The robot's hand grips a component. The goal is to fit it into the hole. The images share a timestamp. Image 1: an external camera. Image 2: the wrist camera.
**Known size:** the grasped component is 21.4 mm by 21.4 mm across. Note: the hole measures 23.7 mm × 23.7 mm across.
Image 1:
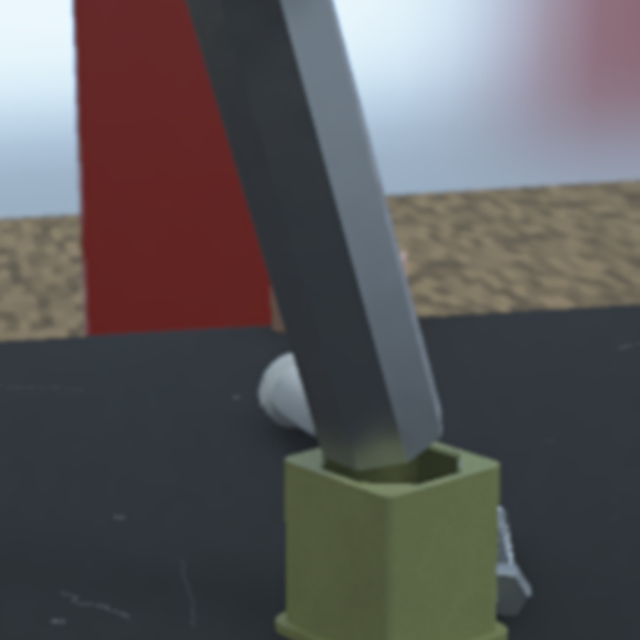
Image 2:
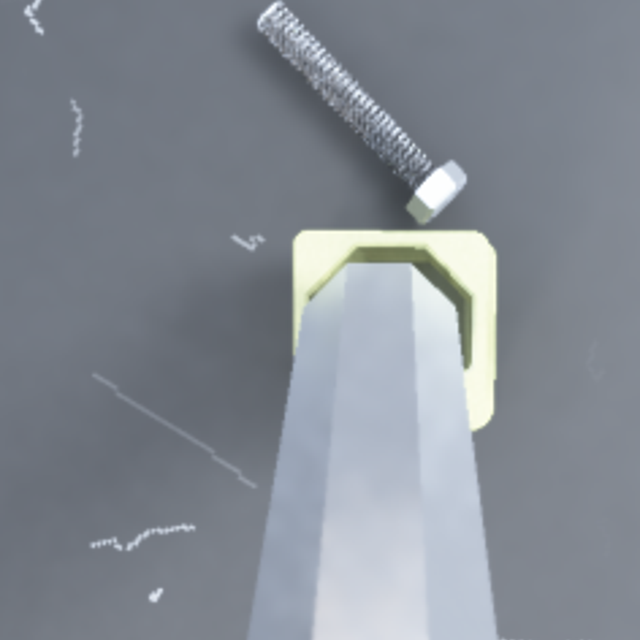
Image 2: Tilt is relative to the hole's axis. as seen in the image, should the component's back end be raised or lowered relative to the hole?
it should be raised.
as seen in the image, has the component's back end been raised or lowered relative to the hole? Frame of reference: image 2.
it's been lowered.
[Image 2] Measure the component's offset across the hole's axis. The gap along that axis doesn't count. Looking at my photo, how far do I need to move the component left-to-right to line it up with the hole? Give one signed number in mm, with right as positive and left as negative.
+1.2 mm
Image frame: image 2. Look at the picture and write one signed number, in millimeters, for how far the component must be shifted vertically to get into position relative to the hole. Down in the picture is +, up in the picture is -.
-1.1 mm
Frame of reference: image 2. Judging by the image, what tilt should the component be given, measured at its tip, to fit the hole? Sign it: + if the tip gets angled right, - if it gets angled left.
3°
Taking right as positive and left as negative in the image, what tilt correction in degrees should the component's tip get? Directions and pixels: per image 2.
3°
